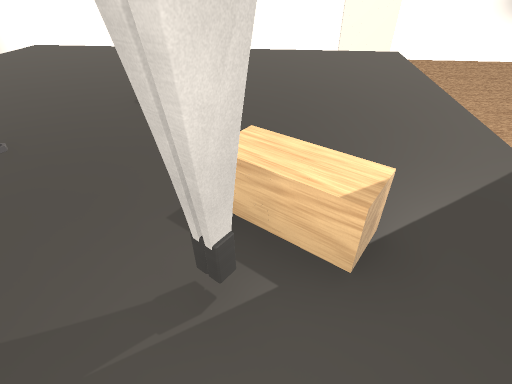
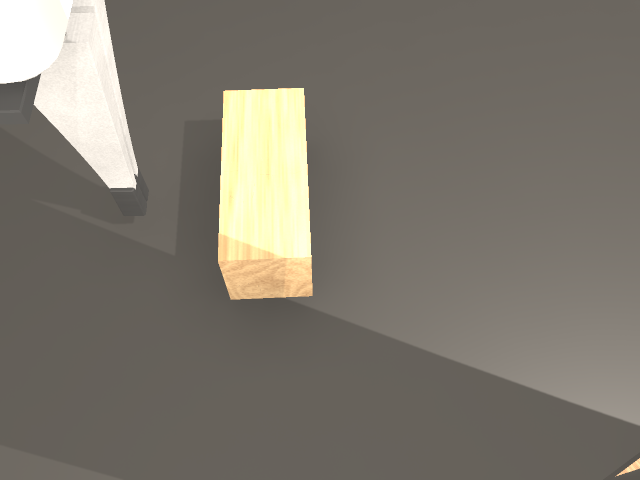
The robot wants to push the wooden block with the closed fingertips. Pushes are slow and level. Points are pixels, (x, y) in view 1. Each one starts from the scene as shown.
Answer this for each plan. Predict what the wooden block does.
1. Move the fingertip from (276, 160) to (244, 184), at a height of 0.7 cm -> It slides, and turns counterclockwise by about 20° (seen from above).
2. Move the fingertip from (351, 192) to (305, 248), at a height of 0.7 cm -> It slides, and turns clockwise by about 50° (seen from above).
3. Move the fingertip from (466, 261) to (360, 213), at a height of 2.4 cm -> It slides along with almost no turn.
